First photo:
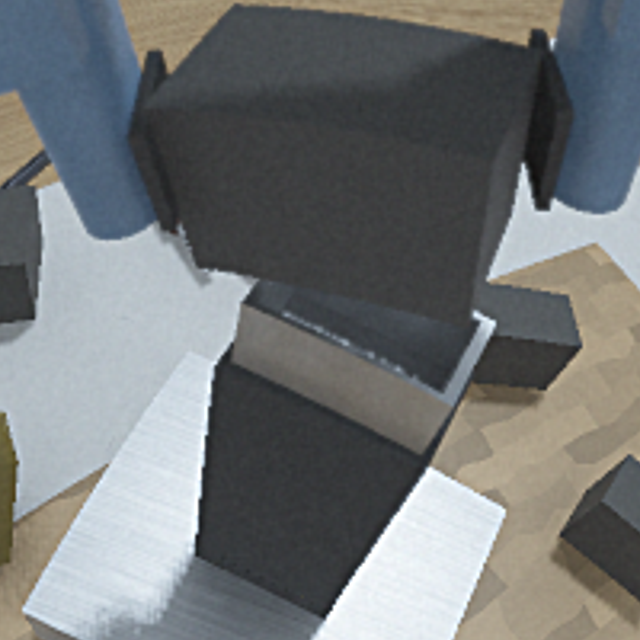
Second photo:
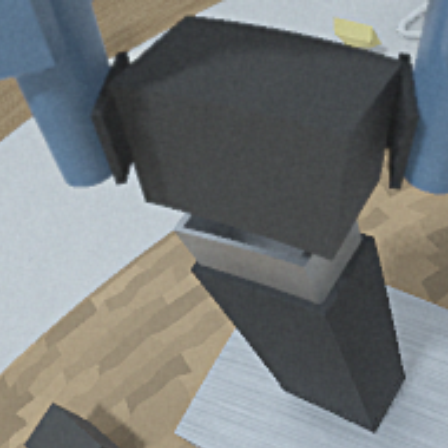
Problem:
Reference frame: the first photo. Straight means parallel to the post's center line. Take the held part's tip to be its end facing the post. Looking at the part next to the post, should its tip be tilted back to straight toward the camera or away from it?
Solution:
Its tip should be tilted back toward the camera.

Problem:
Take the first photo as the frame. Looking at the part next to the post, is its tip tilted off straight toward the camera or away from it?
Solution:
Its tip is tilted off away from the camera.

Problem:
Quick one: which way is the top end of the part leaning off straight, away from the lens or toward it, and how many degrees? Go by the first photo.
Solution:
Toward the lens, 6°

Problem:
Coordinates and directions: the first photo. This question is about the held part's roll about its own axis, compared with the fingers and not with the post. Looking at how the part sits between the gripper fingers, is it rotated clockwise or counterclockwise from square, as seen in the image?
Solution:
Clockwise

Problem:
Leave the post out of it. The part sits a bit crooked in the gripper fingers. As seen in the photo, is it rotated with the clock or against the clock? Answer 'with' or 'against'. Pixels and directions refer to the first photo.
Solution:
with

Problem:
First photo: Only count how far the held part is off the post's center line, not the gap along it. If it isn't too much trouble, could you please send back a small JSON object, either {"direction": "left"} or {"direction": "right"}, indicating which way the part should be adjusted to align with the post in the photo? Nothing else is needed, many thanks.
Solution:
{"direction": "right"}

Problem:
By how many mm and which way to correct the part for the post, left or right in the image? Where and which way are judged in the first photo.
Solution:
7.2 mm right

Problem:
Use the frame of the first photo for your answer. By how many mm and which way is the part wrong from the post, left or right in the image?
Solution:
7.2 mm left

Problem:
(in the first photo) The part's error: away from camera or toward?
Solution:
Away from the camera.

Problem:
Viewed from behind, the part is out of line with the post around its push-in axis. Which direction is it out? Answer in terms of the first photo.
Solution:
Counterclockwise

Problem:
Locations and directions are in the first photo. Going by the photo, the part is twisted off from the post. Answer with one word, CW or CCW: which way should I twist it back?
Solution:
CW

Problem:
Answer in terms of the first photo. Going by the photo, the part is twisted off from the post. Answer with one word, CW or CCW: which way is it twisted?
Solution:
CCW

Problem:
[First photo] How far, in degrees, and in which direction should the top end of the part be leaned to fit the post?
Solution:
14° to the right

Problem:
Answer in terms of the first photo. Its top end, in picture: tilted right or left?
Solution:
left
